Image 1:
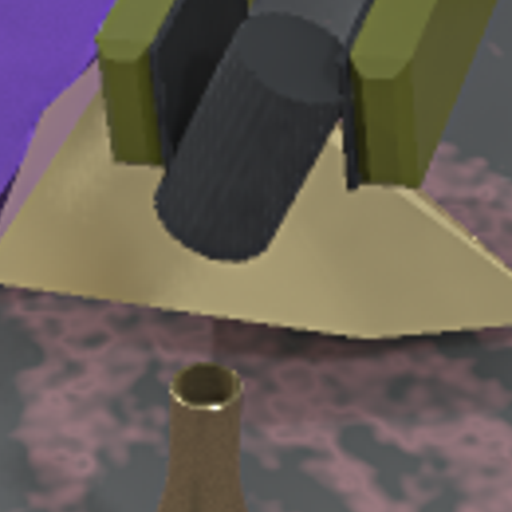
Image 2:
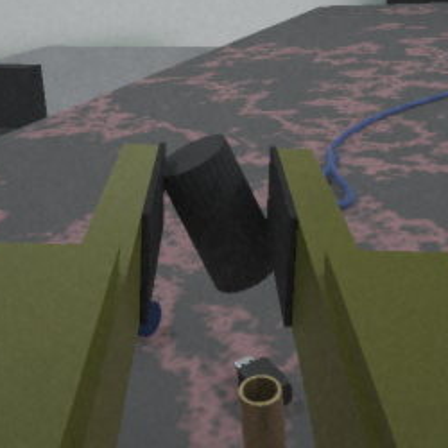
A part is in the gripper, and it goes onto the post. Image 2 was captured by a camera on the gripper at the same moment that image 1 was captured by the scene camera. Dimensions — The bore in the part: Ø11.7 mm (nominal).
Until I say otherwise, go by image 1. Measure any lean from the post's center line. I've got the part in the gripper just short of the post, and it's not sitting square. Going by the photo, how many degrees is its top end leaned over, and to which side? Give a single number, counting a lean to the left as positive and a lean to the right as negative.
-20°
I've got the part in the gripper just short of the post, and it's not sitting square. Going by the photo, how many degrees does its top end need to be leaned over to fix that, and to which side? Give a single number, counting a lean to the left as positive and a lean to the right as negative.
20°
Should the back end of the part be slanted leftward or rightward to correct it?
It should be slanted leftward.
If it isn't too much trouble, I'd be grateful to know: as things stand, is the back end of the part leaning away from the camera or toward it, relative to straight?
Toward
